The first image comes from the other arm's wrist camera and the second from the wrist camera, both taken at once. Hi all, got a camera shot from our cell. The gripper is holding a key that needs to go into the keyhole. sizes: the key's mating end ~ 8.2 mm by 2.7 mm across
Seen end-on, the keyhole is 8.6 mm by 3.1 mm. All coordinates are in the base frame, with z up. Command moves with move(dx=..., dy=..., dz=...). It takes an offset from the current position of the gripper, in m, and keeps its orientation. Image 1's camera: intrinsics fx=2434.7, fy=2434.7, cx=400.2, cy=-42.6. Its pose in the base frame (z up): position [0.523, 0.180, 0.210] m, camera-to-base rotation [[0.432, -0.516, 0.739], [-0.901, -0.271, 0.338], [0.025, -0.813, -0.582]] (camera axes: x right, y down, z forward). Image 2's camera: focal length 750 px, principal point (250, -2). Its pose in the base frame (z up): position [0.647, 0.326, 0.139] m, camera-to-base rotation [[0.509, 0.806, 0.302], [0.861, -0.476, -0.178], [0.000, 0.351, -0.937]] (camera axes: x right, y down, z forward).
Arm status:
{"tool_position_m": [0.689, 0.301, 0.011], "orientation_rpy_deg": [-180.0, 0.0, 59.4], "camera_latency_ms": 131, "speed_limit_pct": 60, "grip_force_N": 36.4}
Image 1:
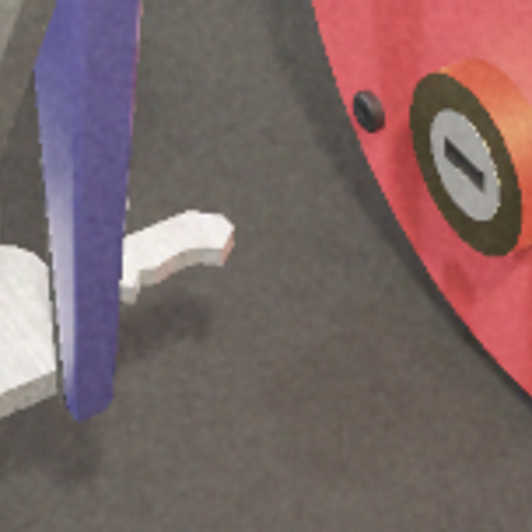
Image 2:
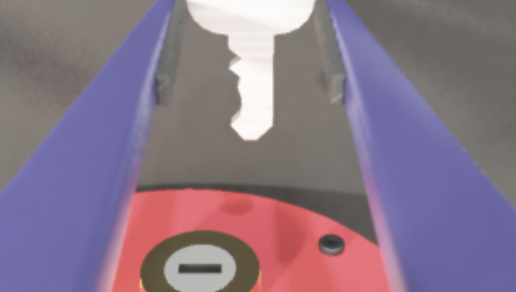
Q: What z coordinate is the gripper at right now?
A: 0.011
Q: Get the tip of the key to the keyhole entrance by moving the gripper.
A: move(dx=0.018, dy=-0.022, dz=0.005)
